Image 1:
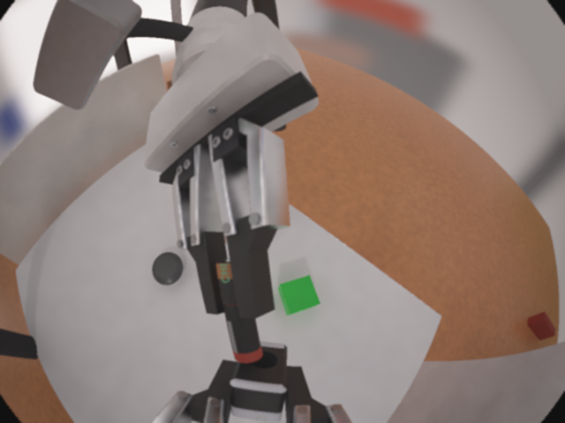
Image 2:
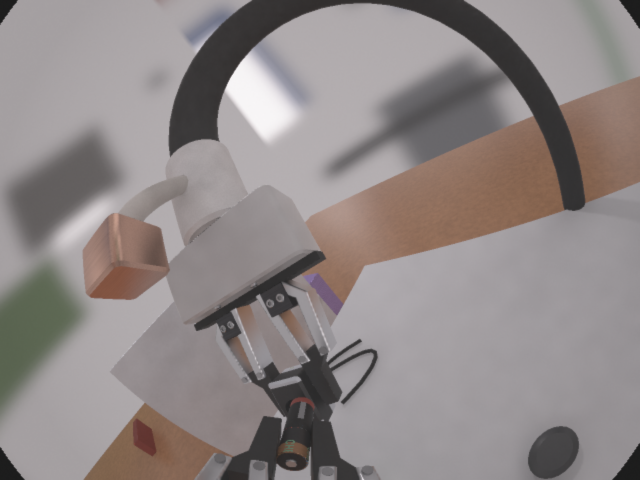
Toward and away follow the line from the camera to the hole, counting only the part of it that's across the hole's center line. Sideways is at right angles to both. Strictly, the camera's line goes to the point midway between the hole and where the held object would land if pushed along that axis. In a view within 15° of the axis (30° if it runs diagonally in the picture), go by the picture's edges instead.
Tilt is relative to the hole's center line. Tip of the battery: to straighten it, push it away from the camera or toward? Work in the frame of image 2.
Toward
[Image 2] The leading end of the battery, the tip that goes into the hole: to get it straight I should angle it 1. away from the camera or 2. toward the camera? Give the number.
2
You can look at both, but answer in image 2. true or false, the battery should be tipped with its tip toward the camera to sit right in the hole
true
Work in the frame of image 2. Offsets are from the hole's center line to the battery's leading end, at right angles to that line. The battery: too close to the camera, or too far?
Too close
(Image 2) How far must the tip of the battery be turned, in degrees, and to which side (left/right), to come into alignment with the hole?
13 degrees, right
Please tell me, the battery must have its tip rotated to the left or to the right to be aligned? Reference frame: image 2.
To the right.
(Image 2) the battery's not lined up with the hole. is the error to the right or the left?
to the right
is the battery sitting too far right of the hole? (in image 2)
yes
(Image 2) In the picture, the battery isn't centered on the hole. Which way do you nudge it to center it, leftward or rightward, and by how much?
Leftward, 2 mm
